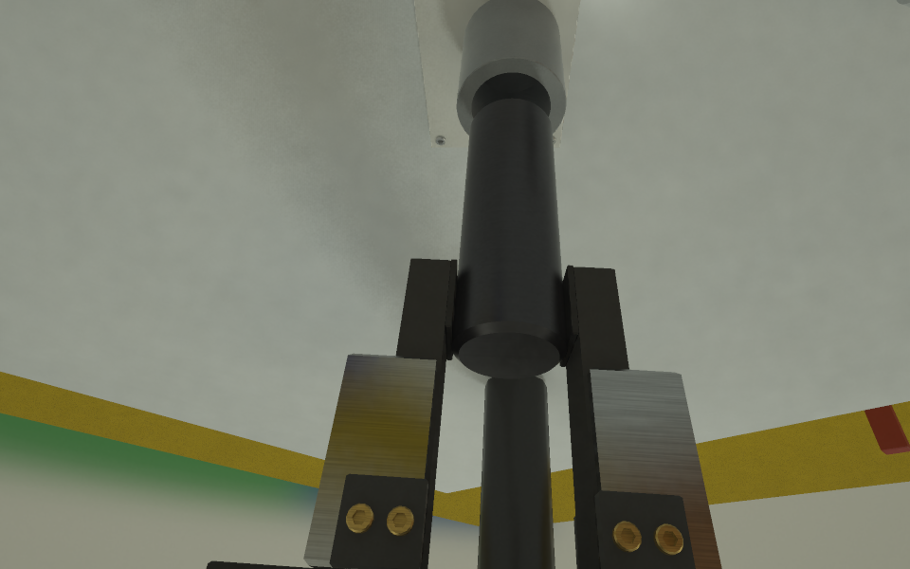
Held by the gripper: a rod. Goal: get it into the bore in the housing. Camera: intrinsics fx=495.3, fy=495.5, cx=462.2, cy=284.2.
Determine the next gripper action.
It's lined up and straight, so slide it straight in.
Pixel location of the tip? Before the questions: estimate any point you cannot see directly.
(510, 131)
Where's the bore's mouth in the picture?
(510, 109)
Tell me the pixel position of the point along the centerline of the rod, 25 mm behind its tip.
(510, 176)
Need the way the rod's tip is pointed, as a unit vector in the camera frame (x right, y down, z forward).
[0.06, -0.81, 0.58]
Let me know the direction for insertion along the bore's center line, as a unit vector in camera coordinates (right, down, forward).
[0.06, -0.81, 0.58]
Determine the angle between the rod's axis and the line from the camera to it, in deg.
37
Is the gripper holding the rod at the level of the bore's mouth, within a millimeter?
No
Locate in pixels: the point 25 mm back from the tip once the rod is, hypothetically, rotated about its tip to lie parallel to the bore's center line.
(510, 176)
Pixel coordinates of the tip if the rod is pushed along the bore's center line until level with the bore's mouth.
(510, 109)
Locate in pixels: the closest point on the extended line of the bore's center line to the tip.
(510, 131)
